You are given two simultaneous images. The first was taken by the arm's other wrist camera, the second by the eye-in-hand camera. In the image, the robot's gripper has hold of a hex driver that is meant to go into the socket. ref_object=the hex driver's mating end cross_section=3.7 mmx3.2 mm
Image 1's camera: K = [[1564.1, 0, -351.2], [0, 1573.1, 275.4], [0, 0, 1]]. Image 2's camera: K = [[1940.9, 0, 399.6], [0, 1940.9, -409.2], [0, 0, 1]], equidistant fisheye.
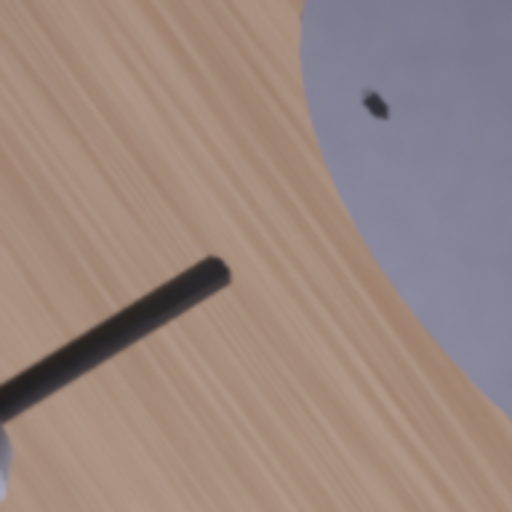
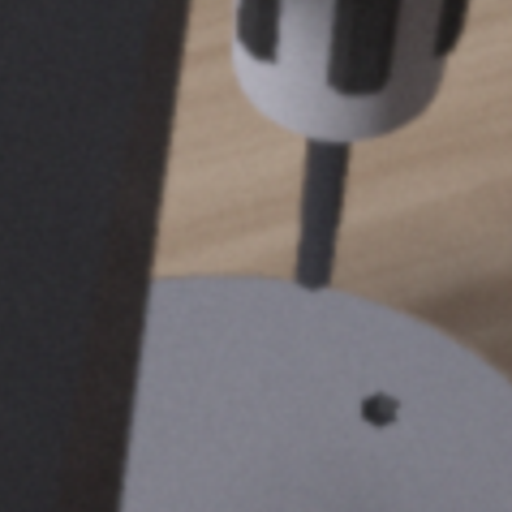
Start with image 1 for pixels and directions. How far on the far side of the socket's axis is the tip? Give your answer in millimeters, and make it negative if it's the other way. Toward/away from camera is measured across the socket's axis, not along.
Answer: 4.6
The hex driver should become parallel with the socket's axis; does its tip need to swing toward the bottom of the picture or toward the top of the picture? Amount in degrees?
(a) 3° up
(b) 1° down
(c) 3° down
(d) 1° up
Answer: a
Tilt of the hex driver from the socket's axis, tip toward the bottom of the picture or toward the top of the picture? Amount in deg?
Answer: Down, 3°
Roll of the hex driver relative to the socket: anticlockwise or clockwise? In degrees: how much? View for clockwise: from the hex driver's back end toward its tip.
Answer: Can't tell exactly from this view: somewhere between 5° clockwise and 25° anticlockwise. A closer look or another angle would help.
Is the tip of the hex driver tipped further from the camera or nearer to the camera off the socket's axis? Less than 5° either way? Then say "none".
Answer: none
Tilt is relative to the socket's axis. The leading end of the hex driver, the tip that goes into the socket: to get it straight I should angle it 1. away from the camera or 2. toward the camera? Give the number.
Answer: 2
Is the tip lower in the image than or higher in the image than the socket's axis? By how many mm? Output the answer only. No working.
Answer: Lower, 5.1 mm
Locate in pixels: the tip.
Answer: (222, 268)
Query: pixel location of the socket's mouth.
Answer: (374, 104)
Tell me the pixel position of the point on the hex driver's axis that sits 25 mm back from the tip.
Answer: (26, 389)
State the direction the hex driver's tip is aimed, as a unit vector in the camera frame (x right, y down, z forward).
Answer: [0.86, -0.51, 0.10]
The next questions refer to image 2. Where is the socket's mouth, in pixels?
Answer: (380, 409)
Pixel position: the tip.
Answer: (313, 276)
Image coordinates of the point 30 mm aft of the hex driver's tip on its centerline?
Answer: (336, 81)
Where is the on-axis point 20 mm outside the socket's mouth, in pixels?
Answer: (385, 307)
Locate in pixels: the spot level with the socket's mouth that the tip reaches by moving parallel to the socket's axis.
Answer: (313, 391)
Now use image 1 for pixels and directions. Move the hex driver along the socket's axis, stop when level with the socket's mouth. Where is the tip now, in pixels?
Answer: (387, 154)
